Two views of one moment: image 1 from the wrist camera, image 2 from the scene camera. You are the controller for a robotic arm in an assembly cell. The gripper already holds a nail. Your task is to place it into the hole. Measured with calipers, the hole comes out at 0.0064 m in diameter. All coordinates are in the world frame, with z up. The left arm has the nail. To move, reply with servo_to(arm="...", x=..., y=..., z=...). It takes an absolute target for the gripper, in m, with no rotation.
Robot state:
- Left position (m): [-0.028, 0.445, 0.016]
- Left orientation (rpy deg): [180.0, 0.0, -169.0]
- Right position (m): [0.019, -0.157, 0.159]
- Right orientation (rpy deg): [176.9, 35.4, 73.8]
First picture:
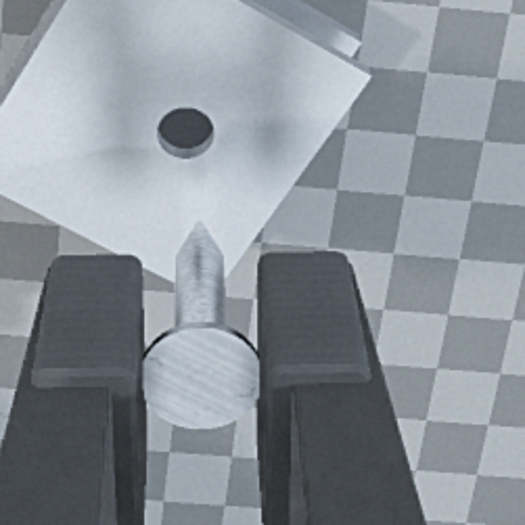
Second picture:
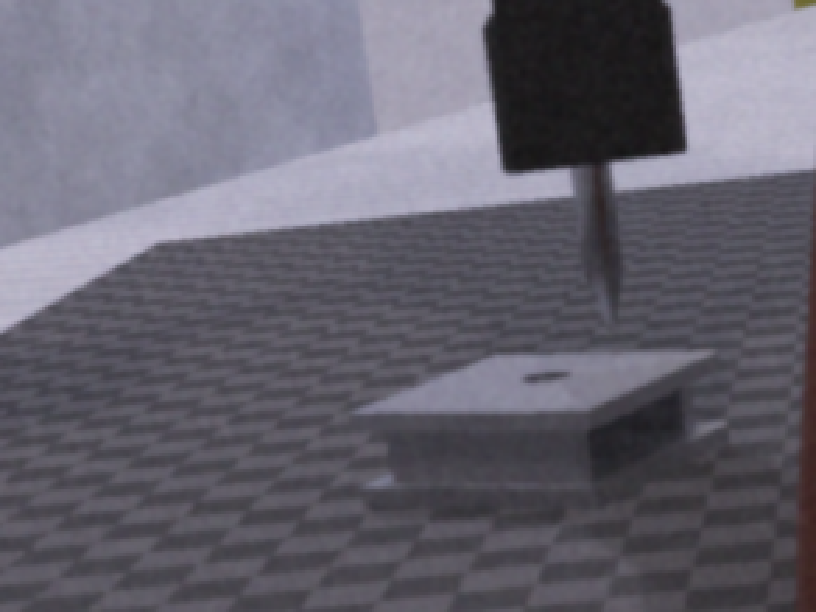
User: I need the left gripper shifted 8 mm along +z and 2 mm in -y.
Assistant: servo_to(arm="left", x=-0.028, y=0.443, z=0.024)
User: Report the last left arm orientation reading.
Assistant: [180.0, 0.0, -169.0]
